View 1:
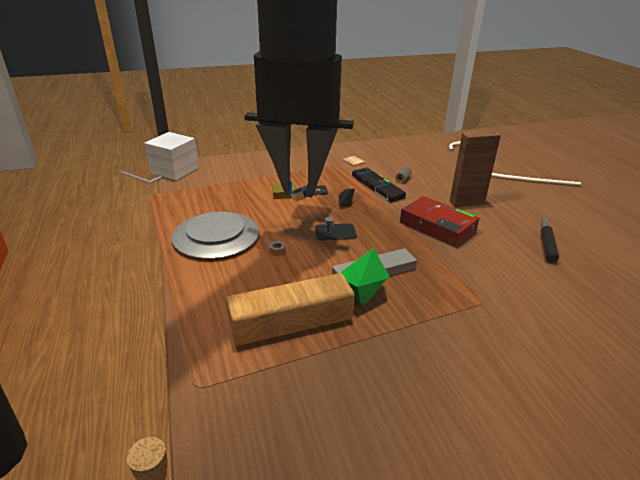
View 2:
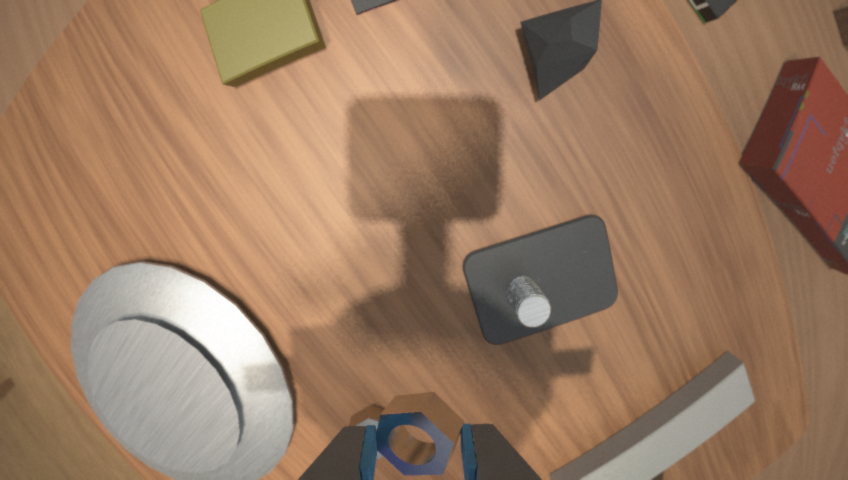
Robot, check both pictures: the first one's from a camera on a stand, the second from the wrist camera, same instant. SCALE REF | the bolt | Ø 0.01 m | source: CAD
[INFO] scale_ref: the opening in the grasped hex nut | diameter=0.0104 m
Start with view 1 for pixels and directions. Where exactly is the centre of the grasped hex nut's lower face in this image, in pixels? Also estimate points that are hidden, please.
[300, 197]

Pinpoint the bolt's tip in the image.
[329, 218]

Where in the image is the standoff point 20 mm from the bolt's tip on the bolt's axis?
[329, 203]

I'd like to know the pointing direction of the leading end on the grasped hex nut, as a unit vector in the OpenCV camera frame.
[0.31, 0.85, 0.44]

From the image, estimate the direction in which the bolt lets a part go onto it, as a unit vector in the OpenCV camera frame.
[-0.02, 0.84, 0.55]

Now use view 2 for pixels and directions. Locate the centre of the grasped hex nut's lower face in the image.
[425, 423]

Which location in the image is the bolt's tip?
[534, 311]

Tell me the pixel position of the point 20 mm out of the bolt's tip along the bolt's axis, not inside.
[554, 343]

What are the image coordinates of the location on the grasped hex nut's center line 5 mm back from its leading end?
[417, 436]

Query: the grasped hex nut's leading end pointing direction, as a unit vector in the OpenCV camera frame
[0.33, -0.19, 0.93]

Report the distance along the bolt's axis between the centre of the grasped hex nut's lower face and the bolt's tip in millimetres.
31.1 mm

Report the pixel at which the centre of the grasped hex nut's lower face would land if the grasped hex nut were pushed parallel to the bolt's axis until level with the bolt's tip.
[424, 358]

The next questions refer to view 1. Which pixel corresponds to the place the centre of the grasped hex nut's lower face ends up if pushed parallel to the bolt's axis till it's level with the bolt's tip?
[300, 221]

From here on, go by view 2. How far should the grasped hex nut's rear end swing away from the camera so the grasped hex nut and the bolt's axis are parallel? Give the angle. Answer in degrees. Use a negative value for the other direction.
7.5

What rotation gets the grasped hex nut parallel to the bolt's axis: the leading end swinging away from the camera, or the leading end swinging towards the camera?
towards

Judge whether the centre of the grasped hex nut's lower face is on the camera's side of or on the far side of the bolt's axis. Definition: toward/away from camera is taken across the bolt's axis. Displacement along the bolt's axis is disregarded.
far side

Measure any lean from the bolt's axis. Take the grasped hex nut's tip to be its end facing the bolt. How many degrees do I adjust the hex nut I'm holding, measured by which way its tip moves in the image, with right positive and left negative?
-18.3°

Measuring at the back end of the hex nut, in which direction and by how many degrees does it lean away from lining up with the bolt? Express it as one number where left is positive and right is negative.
+18.3°
